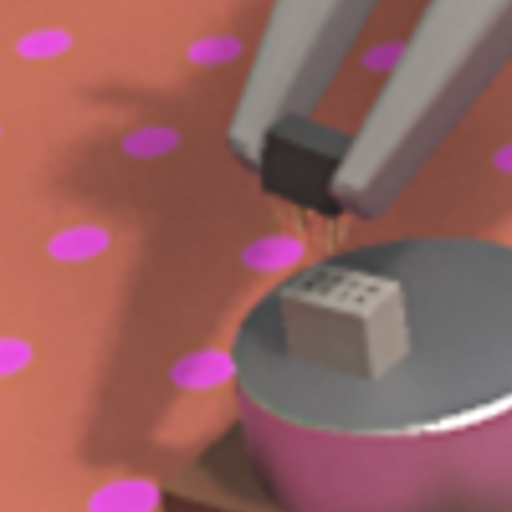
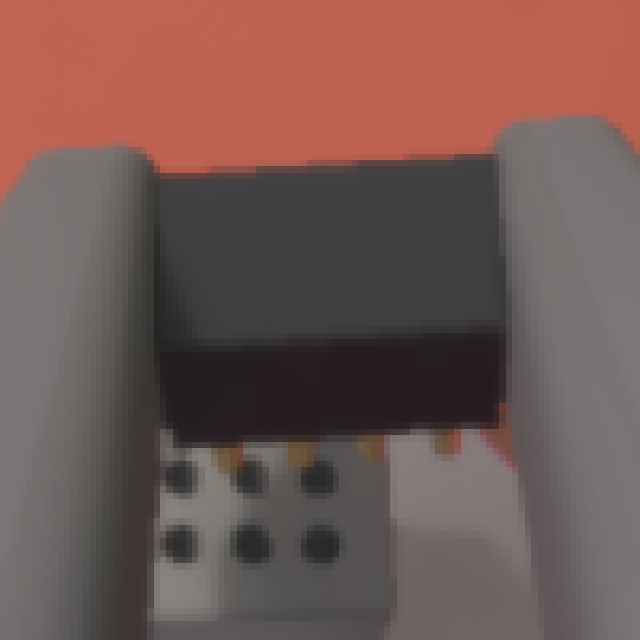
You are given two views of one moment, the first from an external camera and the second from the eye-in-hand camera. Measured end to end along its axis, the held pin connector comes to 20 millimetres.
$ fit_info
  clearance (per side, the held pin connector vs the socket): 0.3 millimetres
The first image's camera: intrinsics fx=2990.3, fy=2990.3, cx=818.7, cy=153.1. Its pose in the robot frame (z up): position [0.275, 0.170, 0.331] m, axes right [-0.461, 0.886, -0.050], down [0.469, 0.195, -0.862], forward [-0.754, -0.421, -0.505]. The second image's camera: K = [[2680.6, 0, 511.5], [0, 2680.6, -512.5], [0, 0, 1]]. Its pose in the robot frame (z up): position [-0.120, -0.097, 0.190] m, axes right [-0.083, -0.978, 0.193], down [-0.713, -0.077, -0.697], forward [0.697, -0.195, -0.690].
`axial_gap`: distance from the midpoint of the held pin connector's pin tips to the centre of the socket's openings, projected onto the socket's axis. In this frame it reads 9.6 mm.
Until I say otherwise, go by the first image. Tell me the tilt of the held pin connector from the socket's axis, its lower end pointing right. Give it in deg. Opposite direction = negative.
-11

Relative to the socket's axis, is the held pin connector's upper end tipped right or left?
right

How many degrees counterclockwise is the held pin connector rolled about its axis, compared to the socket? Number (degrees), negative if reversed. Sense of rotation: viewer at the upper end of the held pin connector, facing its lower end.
1

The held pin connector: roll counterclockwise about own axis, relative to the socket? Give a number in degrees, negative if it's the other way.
1

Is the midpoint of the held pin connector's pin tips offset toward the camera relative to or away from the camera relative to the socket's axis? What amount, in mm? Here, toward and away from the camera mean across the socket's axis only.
away, 3 mm

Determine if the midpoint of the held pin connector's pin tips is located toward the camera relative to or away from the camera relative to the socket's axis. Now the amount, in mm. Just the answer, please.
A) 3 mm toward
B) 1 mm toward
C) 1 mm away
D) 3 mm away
D

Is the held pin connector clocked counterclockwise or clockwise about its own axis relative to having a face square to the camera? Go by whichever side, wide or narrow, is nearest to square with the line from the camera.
clockwise
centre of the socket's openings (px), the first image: [339, 287]
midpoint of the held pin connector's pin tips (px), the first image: [308, 235]
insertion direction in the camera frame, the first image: [0.05, 0.86, 0.51]
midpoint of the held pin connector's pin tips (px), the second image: [336, 415]
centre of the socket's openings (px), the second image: [218, 509]
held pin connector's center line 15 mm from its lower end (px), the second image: [330, 292]
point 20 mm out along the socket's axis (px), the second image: [269, 318]
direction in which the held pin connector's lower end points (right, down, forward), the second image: [-0.03, 0.63, 0.77]
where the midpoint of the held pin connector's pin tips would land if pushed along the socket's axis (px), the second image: [308, 501]
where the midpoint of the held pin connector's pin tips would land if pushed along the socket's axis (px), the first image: [315, 282]

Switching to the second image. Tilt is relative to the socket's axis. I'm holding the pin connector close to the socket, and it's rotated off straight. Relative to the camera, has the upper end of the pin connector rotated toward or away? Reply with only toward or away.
toward

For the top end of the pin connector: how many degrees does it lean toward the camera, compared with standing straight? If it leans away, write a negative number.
+8°
